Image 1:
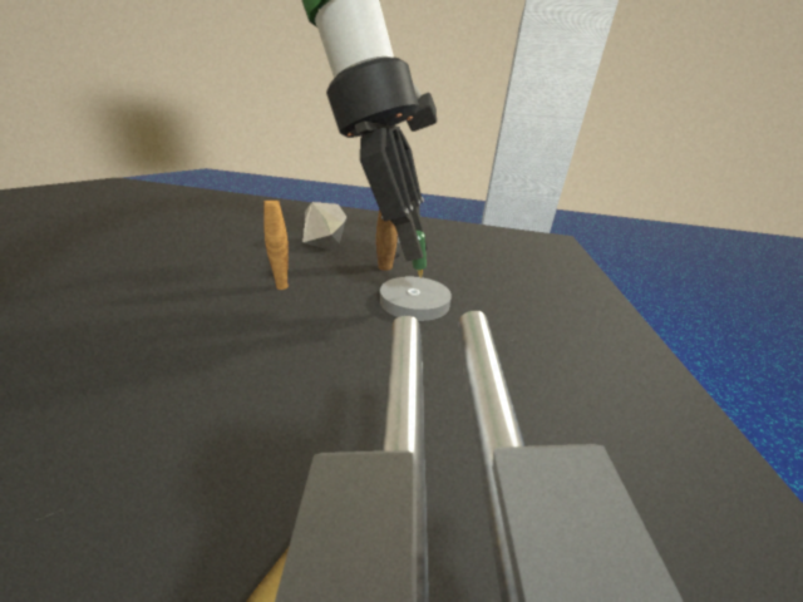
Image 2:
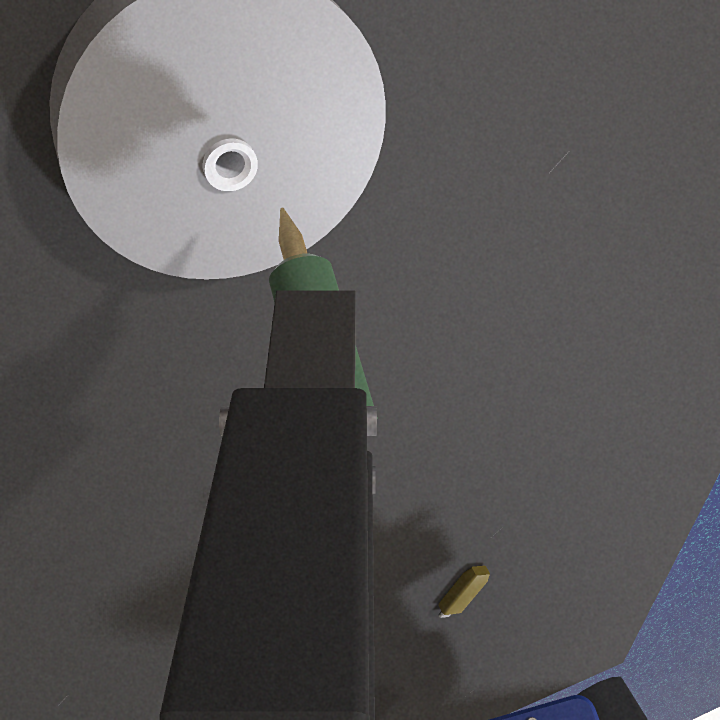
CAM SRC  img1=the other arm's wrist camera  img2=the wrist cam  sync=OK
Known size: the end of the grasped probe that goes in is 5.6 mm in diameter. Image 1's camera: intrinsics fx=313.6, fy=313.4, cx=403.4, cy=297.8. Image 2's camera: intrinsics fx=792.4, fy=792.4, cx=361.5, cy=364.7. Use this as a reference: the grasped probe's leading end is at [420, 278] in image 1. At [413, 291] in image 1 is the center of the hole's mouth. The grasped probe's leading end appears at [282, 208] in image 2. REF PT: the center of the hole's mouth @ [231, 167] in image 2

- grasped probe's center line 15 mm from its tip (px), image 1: [419, 267]
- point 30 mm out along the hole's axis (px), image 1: [416, 266]
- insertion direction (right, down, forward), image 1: [-0.07, 0.88, 0.47]
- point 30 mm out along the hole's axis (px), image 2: [268, 238]
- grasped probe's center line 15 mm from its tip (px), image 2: [297, 263]
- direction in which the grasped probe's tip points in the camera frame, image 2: [-0.27, -0.89, 0.38]
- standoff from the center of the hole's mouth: 17.8 mm
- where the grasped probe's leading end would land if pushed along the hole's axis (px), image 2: [259, 169]
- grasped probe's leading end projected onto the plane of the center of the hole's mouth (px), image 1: [419, 293]
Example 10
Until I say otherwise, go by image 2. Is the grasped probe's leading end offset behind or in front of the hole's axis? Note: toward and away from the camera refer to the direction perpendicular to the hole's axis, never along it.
behind
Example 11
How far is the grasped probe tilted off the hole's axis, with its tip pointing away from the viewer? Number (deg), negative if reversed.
-17.3
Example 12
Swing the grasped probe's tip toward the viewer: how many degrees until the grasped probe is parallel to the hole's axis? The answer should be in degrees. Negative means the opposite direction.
-17.3
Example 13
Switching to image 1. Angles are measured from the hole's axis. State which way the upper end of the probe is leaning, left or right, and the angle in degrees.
Left, 8.7 degrees
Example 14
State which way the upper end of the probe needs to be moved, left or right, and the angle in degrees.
Right, 8.7 degrees
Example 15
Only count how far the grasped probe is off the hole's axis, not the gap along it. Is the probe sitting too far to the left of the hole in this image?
No
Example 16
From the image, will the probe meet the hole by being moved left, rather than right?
Yes
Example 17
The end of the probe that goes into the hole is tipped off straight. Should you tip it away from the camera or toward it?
toward
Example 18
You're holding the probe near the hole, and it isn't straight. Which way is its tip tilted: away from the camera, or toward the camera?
away
